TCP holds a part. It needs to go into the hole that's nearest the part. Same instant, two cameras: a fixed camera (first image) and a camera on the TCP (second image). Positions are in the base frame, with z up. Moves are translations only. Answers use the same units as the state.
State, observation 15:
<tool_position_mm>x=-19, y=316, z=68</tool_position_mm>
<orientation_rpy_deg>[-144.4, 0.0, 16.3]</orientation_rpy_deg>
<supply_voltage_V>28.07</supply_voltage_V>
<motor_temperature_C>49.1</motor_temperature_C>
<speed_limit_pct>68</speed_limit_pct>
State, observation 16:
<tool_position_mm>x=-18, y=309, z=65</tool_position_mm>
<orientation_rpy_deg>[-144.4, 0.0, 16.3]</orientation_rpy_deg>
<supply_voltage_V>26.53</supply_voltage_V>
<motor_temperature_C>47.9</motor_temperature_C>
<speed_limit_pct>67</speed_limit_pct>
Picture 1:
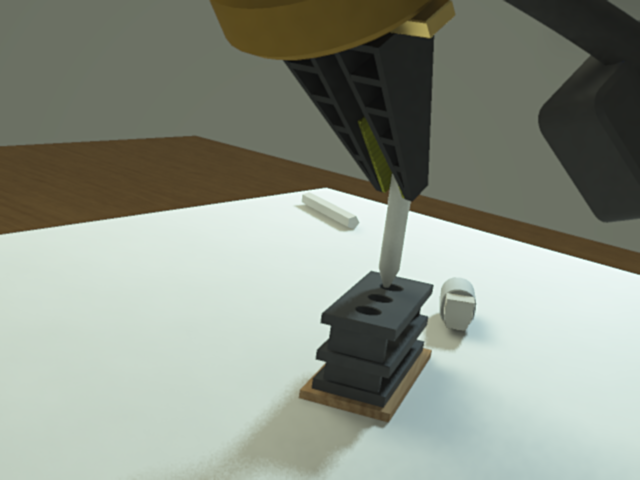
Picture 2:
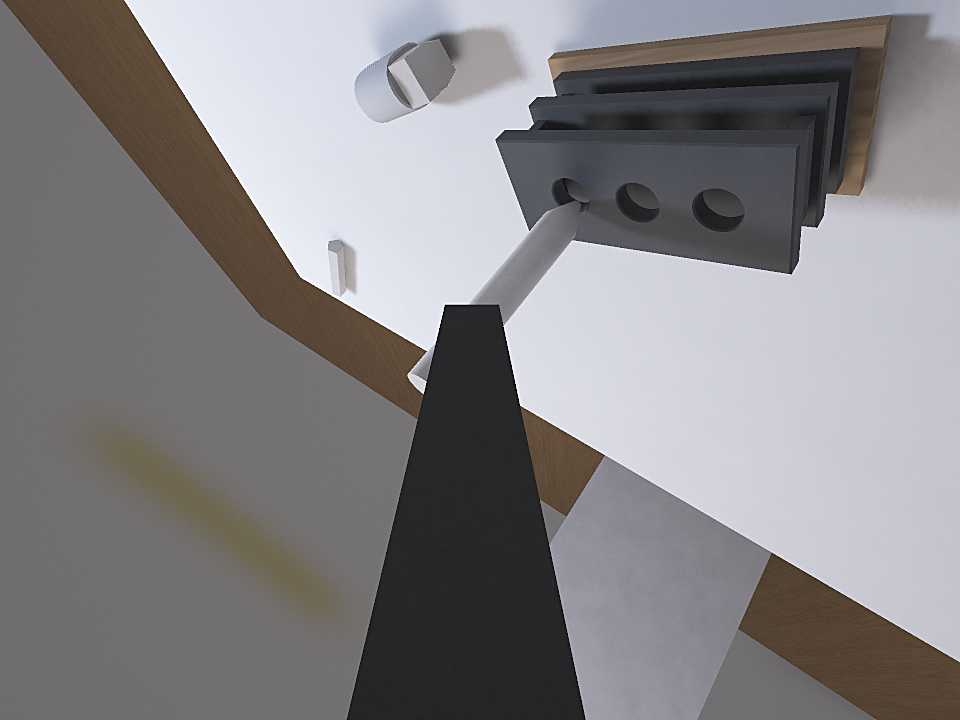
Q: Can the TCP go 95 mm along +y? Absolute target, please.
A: x=-18, y=404, z=65
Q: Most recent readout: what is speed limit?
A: 67%
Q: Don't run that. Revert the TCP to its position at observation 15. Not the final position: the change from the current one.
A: x=-1, y=7, z=3
